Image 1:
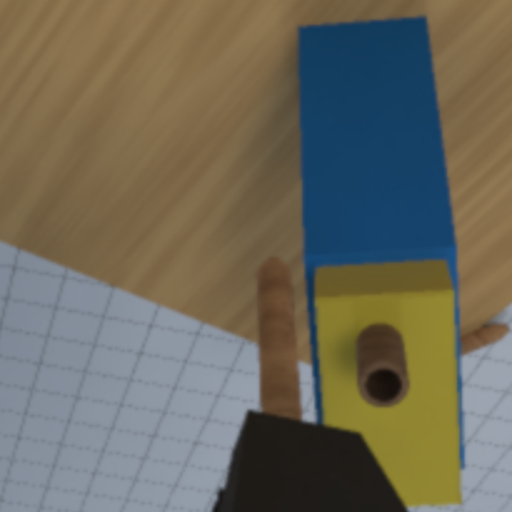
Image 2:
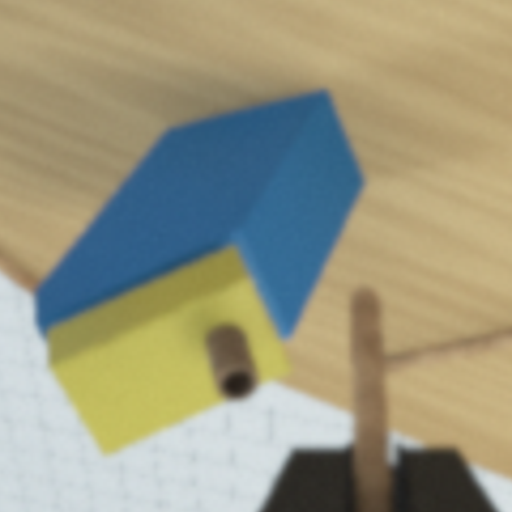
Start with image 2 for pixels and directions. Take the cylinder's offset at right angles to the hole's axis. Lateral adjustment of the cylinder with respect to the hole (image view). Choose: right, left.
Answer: Left

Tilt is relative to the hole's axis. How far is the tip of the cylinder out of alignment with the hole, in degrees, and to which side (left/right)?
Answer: 14 degrees, right

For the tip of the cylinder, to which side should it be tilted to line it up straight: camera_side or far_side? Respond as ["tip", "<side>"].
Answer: ["tip", "far_side"]

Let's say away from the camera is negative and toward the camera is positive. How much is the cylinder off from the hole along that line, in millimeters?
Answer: +18.3 mm
